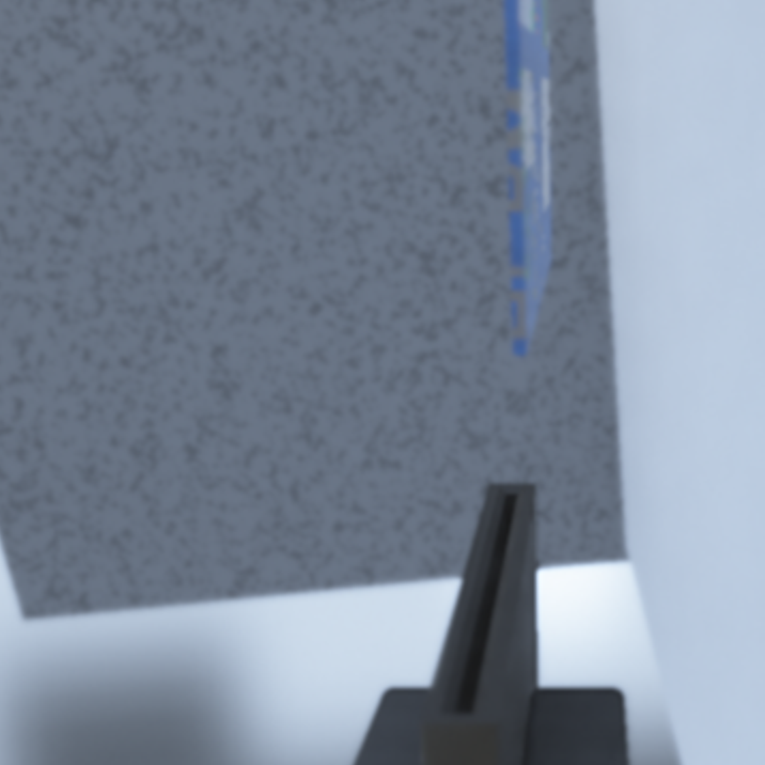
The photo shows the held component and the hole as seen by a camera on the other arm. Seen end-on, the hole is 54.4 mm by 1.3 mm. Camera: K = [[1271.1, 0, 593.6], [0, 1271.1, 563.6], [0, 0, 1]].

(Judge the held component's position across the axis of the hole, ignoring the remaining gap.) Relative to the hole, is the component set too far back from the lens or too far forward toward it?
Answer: Too far back from the lens, 8.0 mm.
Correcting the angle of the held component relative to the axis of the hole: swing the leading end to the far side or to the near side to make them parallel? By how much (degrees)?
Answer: Near side, 1°
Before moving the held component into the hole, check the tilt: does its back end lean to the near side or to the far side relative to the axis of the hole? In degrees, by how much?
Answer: Near side, 1°
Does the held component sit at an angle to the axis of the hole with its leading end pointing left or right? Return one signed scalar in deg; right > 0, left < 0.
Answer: 0
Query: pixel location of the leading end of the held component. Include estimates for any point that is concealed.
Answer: x=537, y=297
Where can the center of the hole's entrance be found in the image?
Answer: x=492, y=572
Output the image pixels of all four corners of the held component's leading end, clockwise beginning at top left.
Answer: x=543, y=261, x=551, y=261, x=527, y=352, x=514, y=352
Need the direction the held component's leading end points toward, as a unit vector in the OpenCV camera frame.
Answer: [0.00, 0.94, 0.34]
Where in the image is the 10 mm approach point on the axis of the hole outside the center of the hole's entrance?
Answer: x=489, y=460
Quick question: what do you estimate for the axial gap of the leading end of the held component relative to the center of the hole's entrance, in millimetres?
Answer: 22.4 mm
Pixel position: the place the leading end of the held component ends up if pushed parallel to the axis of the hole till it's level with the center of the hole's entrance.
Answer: x=540, y=542
